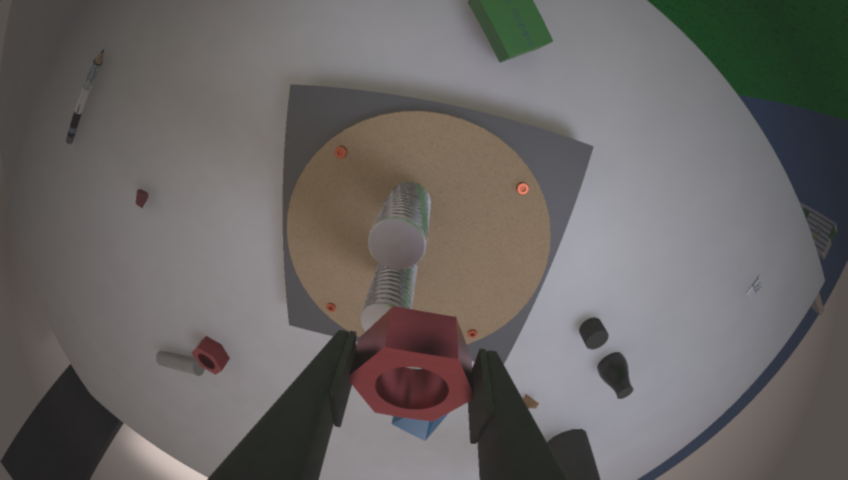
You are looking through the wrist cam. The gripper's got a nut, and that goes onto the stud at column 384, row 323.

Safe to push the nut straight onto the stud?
No. Shift the nut 12.3 mm left and 8.8 mm farther from the camera. Then slide it straight on.
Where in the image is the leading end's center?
(415, 348)
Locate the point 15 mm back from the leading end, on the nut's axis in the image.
(412, 384)
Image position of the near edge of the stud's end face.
(386, 306)
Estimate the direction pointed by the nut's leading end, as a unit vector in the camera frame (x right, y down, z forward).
[0.04, -0.44, 0.89]
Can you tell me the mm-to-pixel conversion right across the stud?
2.6
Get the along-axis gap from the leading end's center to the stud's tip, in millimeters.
18.7 mm
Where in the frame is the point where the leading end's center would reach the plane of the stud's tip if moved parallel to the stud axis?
(419, 312)
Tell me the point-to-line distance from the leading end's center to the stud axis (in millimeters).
15.1 mm
